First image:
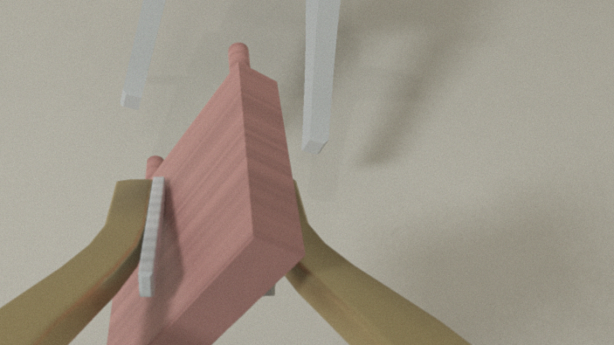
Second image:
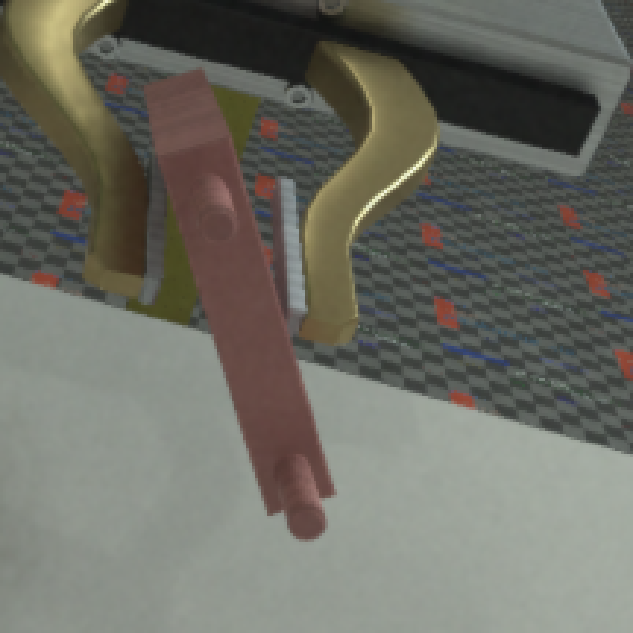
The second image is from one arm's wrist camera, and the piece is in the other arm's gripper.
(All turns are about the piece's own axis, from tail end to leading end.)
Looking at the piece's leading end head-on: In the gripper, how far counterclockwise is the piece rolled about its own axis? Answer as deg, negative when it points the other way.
31.8
